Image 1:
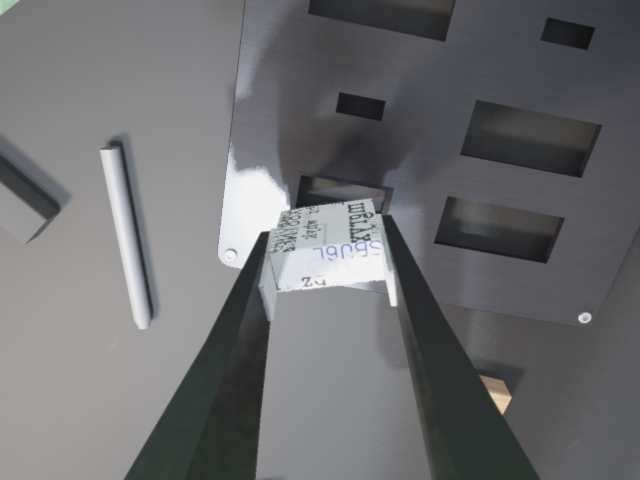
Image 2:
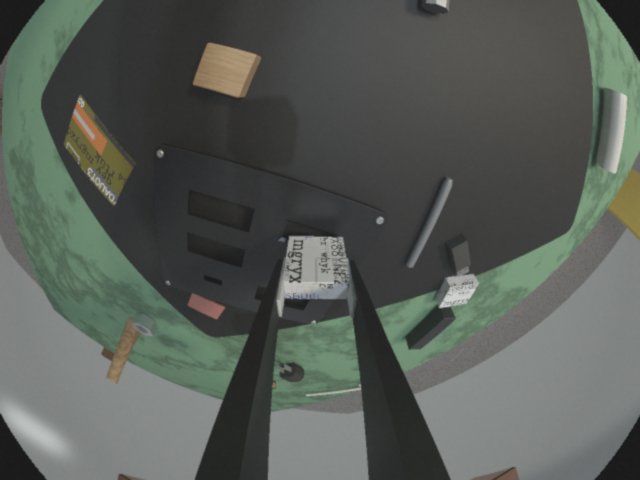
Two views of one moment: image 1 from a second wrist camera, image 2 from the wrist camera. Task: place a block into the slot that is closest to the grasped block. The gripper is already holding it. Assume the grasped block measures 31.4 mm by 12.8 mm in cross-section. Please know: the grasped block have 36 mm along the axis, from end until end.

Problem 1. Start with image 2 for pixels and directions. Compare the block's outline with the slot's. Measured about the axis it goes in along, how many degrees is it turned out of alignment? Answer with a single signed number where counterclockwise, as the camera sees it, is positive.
+19 degrees
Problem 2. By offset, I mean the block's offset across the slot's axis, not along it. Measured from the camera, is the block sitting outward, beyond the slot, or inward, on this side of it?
Inward
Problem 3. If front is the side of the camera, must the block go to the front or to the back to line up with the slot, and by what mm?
To the back, 3.0 mm.
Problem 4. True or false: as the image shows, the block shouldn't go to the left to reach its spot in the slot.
False
